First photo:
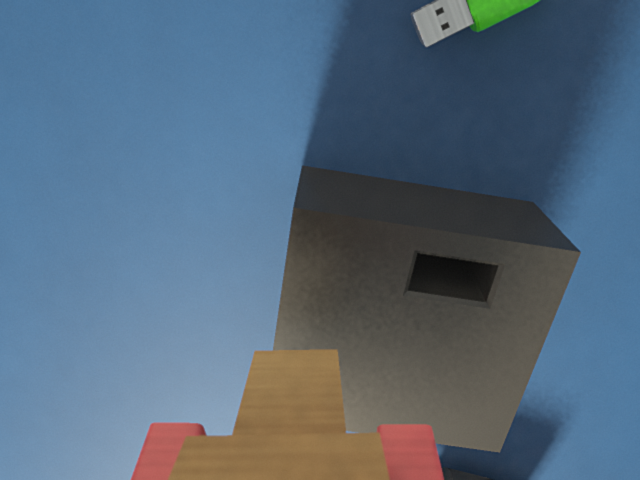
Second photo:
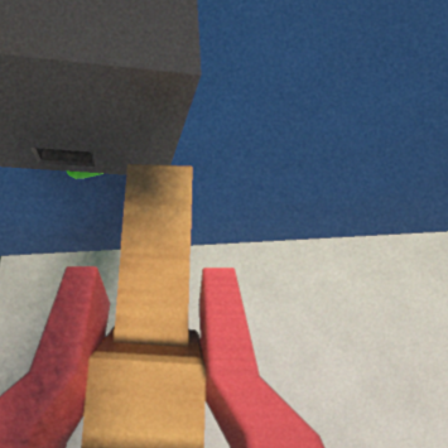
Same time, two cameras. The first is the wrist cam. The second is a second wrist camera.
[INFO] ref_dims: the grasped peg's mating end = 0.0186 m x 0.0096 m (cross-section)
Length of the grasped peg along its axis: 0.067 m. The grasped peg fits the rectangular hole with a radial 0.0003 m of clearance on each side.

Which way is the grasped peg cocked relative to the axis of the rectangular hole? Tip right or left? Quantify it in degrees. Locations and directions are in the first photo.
4 deg left

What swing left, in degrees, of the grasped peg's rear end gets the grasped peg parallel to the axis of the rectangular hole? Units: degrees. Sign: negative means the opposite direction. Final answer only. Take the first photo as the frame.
4

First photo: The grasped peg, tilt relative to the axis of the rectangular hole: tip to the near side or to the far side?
far side

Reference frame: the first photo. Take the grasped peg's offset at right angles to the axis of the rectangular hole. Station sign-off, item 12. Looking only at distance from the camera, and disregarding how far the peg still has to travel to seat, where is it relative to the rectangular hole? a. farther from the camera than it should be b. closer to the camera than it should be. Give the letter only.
a

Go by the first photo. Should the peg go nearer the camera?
Yes

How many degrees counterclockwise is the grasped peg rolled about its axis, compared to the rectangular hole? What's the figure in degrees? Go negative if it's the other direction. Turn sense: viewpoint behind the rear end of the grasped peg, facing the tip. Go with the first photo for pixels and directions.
10

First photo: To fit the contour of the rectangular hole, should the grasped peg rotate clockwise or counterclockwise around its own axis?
clockwise
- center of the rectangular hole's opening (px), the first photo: (453, 280)
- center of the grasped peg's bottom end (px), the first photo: (296, 369)
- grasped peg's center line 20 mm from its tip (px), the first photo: (293, 415)
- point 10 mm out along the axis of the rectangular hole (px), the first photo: (462, 302)
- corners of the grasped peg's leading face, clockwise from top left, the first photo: (254, 349), (337, 348), (337, 387), (256, 389)
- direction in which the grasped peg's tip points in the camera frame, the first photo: [-0.01, -0.20, 0.98]
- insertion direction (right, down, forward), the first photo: [0.03, -0.42, 0.91]
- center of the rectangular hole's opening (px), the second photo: (64, 157)
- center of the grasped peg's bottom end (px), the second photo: (160, 168)
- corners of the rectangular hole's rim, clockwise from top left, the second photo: (34, 149), (90, 153), (92, 165), (40, 162)
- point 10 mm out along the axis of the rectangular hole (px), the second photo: (60, 182)
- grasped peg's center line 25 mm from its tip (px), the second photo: (156, 255)
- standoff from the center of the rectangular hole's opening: 12 mm
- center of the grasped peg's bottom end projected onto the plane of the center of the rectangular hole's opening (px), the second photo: (161, 133)
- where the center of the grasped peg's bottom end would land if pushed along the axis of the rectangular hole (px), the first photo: (300, 337)

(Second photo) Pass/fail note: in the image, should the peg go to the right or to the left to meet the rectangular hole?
To the left

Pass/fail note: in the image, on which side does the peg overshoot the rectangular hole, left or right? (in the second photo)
Right
